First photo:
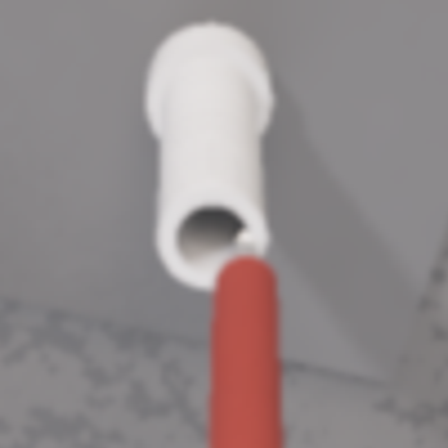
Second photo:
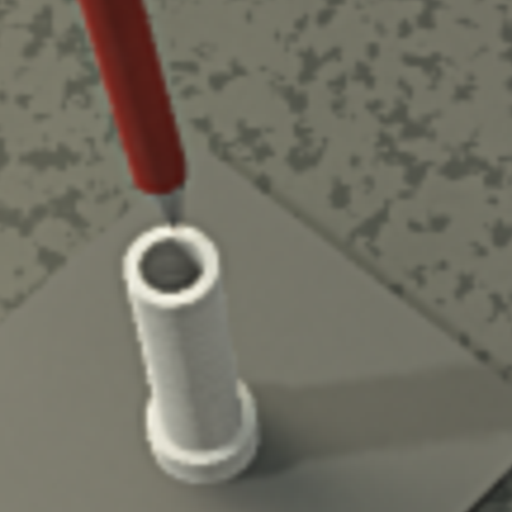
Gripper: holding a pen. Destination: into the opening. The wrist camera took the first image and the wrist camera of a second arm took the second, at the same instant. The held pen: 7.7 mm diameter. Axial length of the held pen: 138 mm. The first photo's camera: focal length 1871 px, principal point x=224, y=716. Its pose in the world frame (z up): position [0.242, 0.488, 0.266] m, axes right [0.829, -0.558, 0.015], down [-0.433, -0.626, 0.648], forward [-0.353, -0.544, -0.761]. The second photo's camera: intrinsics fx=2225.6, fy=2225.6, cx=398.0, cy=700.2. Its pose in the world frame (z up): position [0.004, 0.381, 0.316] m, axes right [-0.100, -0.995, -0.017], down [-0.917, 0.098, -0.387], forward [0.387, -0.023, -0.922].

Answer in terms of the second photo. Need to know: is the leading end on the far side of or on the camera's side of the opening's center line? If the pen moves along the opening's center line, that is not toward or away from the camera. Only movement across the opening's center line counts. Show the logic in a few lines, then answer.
The second photo: leading end at x=178, y=236, opening at x=171, y=265
The first photo: leading end at x=245, y=235, opening at x=212, y=239
Let g be the gap along the axis, d the offset away from the second photo's camera, and s the offset to the right in the second photo
s ≈ 1.7 mm
In the second photo it looks 3.8 mm out along the axis: 0.57 g + 0.82 d = 3.8
In the first photo it looks -0.4 mm out along the axis: 0.44 g - 0.56 d + 0.7 s = -0.4
Solving: g = 1.2 mm, d = 3.8 mm
So: far side
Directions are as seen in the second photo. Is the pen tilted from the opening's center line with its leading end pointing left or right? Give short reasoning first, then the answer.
Leading end at x=178, y=236
30 mm back along its center line: x=139, y=100
If it were straight, that would be at x=153, y=101
The difference has a component of 13.2 px left
At about 7.79 px/mm, that's 13.2 / 7.79 = 1.7 mm
Its tail end leans asin(1.7 / 30) = 3° that way, so its leading end points right
So: right
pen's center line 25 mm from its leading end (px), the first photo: x=245, y=324
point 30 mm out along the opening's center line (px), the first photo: x=215, y=361
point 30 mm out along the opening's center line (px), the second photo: x=145, y=132
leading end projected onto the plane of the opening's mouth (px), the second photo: x=179, y=240
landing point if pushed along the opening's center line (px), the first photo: x=245, y=230
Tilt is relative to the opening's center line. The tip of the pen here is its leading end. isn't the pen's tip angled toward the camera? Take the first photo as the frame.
no
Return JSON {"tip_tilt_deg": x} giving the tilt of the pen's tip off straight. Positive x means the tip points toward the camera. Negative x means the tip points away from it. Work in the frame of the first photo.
{"tip_tilt_deg": -3}
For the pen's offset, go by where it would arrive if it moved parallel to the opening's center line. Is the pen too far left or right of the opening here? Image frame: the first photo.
right
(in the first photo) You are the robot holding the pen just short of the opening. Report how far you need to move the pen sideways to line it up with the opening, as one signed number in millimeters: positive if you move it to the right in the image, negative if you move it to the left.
-4.1 mm
